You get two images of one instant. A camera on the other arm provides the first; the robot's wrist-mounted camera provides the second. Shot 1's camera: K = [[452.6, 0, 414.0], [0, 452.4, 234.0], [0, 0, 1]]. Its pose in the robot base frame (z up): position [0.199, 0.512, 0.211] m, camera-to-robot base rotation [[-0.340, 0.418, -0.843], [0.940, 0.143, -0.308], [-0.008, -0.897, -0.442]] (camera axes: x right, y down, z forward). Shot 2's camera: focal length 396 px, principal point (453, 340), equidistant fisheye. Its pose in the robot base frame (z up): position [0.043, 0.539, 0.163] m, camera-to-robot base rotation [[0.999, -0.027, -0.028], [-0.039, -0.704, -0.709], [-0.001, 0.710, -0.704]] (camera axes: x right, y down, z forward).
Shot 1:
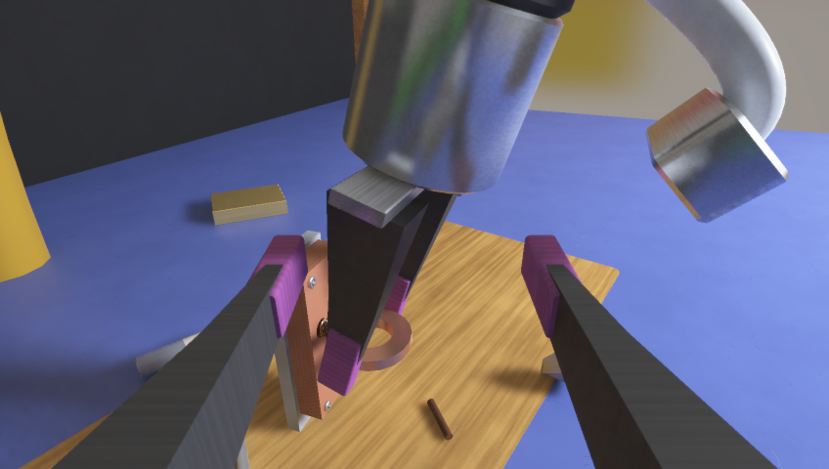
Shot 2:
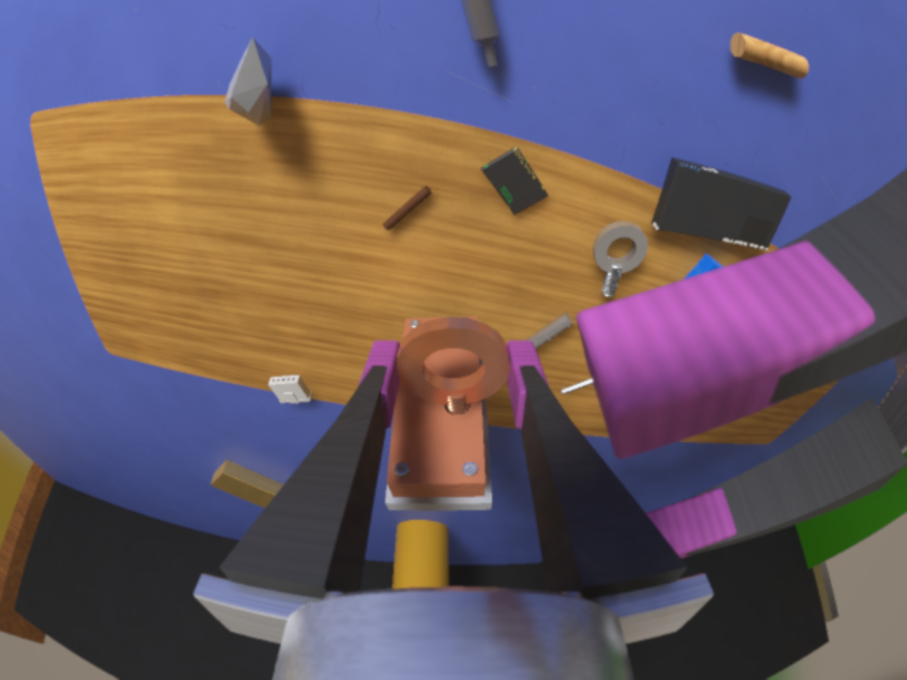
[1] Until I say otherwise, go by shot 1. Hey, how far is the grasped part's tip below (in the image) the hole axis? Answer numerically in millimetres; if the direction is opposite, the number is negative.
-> -0.7
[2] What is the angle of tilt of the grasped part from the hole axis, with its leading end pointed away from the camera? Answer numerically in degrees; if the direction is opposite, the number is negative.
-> -3
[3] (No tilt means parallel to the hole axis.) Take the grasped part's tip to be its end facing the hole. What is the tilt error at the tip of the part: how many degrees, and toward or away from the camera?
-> 3° toward the camera
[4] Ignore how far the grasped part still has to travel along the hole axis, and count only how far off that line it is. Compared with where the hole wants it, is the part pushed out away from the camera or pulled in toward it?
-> Pulled in
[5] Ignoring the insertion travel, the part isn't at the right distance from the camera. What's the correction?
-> Move it farther from the camera.
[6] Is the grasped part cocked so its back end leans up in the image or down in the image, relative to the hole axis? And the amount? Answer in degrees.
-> Up, 1°
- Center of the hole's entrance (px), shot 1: (321, 327)
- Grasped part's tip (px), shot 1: (323, 326)
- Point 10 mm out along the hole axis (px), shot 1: (339, 331)
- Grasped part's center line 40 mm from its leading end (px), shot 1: (398, 343)
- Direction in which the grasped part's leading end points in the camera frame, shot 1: [-0.96, -0.15, 0.25]
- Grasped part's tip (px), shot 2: (458, 406)
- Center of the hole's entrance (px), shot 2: (456, 405)
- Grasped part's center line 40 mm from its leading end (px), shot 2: (449, 335)
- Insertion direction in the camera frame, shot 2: [0.04, 0.70, 0.71]
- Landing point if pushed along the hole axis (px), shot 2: (459, 408)
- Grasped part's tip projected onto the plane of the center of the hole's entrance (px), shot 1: (320, 326)
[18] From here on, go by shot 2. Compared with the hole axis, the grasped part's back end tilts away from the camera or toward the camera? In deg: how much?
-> Away, 2°
